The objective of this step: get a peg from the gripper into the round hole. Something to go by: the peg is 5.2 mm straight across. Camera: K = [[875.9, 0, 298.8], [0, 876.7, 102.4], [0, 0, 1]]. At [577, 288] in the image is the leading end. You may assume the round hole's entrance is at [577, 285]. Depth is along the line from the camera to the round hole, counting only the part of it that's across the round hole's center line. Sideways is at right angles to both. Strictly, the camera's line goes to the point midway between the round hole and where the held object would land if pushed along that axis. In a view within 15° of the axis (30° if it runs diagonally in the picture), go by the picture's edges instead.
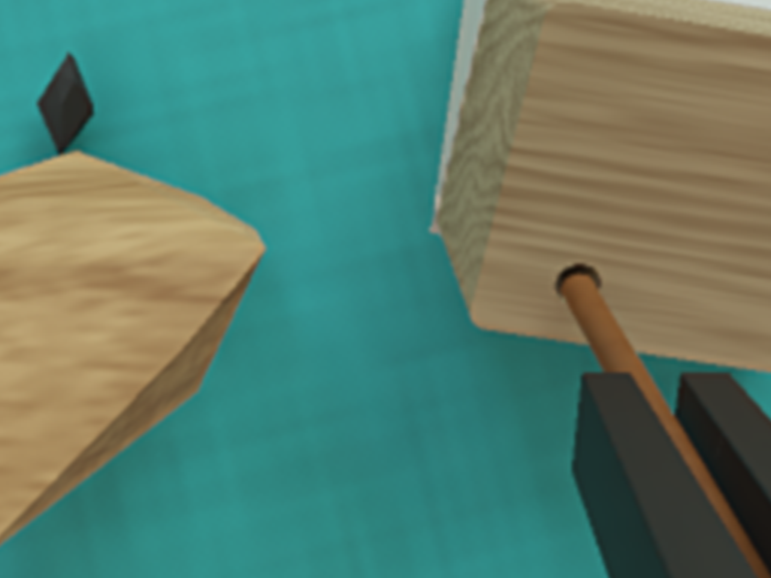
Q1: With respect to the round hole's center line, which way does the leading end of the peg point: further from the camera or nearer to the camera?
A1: Nearer
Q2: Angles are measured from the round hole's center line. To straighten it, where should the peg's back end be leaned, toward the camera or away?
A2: It should be leaned toward the camera.
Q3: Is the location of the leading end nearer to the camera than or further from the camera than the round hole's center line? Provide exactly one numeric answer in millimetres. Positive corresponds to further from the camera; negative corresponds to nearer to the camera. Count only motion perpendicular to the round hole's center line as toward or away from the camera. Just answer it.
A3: -0.5
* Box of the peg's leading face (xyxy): [561, 274, 593, 301]
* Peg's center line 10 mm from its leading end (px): [601, 330]
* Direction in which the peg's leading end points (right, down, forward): [-0.06, -0.42, 0.91]
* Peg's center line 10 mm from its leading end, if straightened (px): [598, 321]
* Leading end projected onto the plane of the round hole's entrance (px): [574, 283]
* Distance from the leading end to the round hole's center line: 0.6 mm
